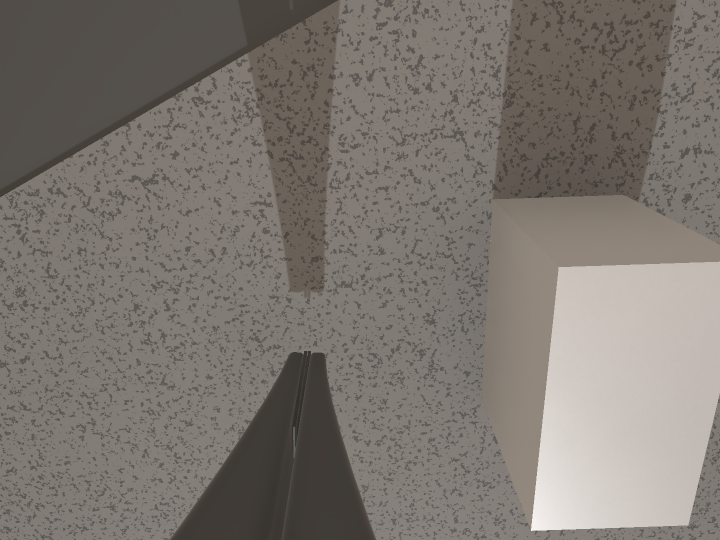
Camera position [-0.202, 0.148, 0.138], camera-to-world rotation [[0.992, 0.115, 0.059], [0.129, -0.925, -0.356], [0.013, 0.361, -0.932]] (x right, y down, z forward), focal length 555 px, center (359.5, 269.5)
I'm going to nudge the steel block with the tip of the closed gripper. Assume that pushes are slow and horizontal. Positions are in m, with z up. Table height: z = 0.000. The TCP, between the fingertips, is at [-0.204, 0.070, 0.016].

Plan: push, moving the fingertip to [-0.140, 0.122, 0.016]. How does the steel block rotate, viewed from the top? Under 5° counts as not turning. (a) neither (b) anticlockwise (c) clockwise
c

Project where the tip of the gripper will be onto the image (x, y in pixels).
[607, 213]

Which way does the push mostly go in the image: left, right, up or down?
right

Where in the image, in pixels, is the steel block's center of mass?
[581, 347]

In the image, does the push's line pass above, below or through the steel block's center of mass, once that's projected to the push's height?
Above it
